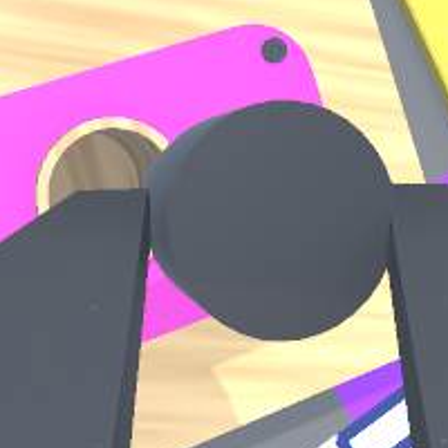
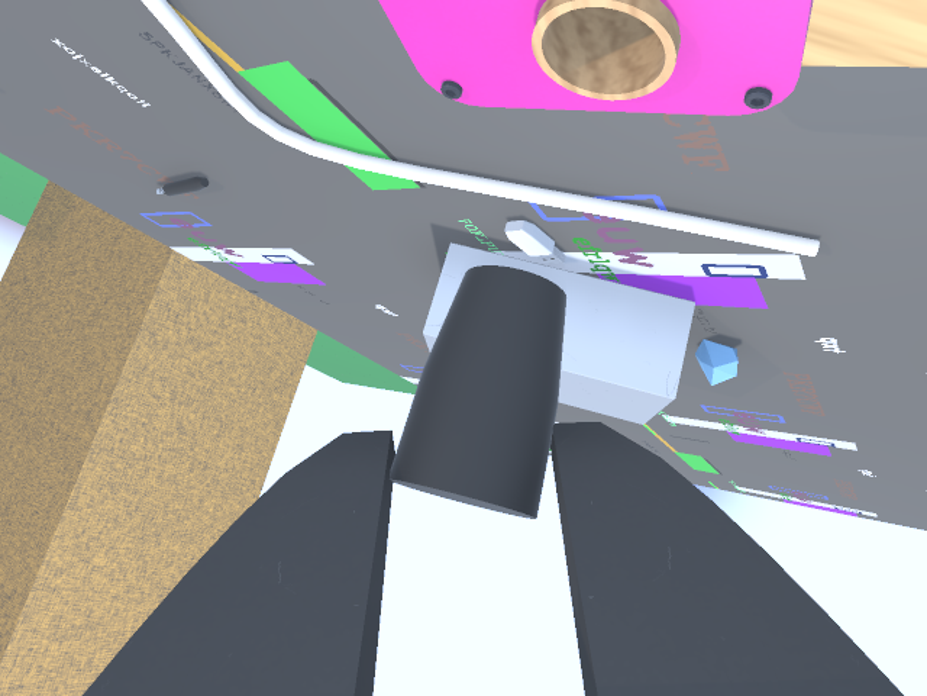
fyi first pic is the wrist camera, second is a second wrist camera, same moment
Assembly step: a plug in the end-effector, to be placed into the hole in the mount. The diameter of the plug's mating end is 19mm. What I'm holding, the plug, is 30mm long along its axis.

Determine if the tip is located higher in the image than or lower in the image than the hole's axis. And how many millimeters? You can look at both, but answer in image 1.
0.2 mm higher
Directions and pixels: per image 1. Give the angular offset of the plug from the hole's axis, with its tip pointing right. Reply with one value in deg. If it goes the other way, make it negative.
1
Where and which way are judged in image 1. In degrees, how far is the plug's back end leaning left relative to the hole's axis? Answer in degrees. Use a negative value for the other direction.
1
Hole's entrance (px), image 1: (113, 192)
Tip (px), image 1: (203, 203)
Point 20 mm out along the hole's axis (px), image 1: (139, 198)
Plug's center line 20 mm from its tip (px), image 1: (252, 212)
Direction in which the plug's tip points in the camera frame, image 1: [-0.28, 0.08, 0.96]
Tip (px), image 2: (515, 288)
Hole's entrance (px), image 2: (602, 54)
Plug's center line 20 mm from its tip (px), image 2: (480, 424)
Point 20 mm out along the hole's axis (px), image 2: (571, 166)
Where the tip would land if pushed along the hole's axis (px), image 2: (581, 50)
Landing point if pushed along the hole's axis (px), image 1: (135, 191)
